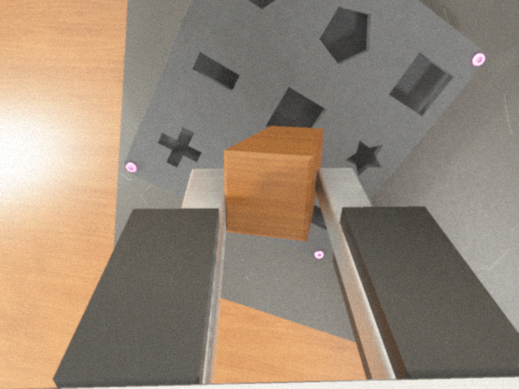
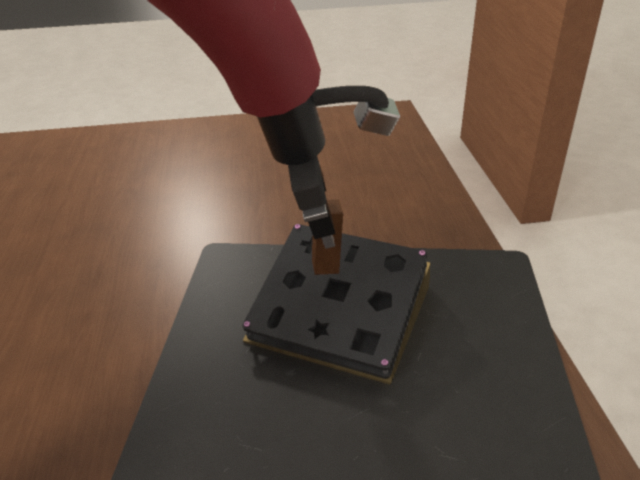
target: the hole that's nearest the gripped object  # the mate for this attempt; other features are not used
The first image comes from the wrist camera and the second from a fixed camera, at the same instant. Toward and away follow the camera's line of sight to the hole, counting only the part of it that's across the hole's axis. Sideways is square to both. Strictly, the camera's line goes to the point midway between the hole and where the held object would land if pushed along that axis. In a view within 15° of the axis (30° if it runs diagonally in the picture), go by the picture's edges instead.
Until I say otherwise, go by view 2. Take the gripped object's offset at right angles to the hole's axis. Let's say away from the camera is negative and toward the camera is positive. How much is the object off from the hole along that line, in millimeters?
-4.0 mm
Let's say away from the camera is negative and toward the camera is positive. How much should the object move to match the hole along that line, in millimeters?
+4.0 mm
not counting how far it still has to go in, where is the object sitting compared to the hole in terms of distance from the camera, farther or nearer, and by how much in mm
farther, 4.0 mm
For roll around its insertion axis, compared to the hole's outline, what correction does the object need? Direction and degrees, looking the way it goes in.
Clockwise 29°
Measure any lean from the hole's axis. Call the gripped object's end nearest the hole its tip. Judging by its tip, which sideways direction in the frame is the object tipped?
Left
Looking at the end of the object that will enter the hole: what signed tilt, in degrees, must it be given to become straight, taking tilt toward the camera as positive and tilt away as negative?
-14°
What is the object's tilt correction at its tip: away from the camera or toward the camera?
The tip needs 14° away from the camera.
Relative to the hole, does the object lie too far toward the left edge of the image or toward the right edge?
It lies too far toward the left edge.
